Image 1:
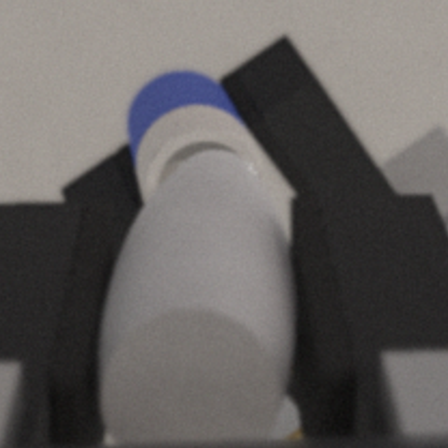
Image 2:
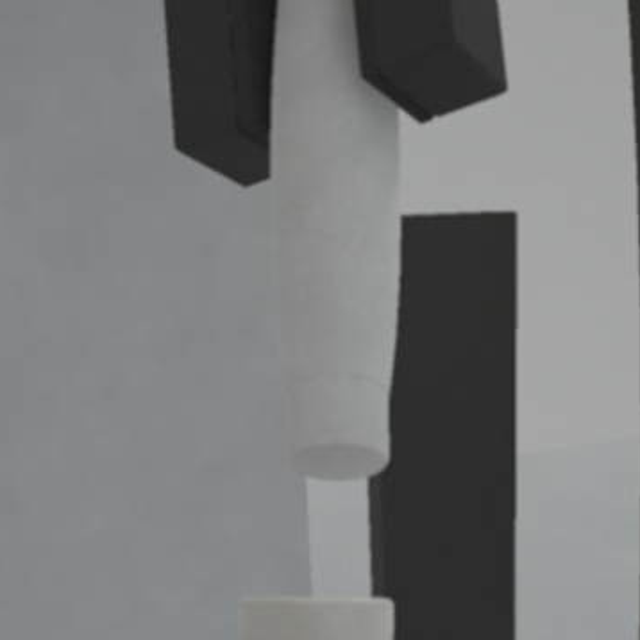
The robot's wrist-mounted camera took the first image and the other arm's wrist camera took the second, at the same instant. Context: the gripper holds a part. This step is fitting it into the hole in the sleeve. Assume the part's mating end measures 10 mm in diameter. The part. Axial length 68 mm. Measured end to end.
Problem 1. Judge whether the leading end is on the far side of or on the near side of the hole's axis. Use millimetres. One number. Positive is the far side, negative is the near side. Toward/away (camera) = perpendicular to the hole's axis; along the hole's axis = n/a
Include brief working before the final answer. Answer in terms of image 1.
Image 1: leading end at (215, 196), hole at (203, 184)
Image 2: leading end at (337, 462), hole at (317, 598)
Let g be the gap along the axis, d the offset away from image 1's camera, and s the offset to the right in image 1
s ≈ 0.8 mm
In image 1 it looks 1.5 mm out along the axis: 0.38 g + 0.93 d - 0.01 s = 1.5
In image 2 it looks 13.2 mm out along the axis: 1.0 g + 0.02 d = 13.2
Solving: g = 13.3 mm, d = -3.8 mm
Final answer: -3.8
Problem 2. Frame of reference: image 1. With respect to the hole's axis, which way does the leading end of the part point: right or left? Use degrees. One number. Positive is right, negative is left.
5
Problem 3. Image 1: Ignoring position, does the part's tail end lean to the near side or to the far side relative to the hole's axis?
near side
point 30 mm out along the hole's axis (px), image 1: (244, 297)
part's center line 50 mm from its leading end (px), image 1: (200, 316)
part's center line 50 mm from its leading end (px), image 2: (335, 45)
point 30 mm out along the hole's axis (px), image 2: (322, 283)
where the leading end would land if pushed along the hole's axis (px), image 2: (335, 599)
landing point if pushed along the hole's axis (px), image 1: (199, 154)
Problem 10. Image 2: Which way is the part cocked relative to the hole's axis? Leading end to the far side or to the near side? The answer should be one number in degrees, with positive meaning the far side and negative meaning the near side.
-15
